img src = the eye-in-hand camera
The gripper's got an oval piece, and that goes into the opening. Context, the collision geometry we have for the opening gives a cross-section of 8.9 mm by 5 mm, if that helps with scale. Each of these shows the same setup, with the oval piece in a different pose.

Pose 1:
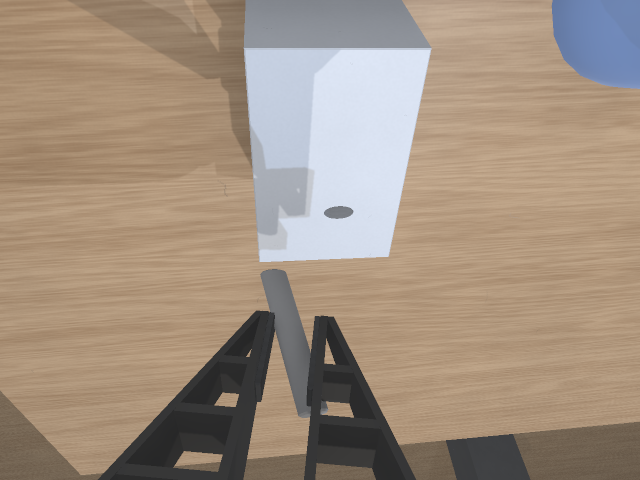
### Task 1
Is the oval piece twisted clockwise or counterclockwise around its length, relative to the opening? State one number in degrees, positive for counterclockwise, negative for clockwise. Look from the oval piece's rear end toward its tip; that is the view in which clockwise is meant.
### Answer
-21

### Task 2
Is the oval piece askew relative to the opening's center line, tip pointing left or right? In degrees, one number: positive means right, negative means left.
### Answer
-11

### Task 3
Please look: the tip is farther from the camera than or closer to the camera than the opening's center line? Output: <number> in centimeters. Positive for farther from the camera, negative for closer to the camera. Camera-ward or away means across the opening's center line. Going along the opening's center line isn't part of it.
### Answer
1.0

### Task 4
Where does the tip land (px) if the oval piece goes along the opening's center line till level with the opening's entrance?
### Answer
(271, 243)

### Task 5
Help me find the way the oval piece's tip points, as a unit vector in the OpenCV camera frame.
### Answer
[-0.29, -0.78, 0.56]

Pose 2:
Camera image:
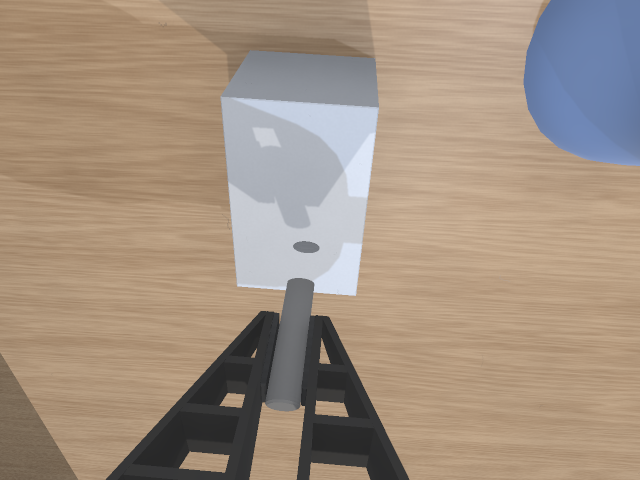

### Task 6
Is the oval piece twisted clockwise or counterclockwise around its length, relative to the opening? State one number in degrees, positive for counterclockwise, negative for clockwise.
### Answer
0

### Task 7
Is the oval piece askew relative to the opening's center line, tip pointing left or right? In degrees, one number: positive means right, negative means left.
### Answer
0

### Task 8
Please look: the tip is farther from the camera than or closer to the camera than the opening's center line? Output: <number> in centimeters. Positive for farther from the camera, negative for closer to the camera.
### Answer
0.0

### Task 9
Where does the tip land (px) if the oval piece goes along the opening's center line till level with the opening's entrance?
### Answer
(306, 247)

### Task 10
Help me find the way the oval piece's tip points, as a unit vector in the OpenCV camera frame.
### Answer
[0.07, -0.61, 0.79]
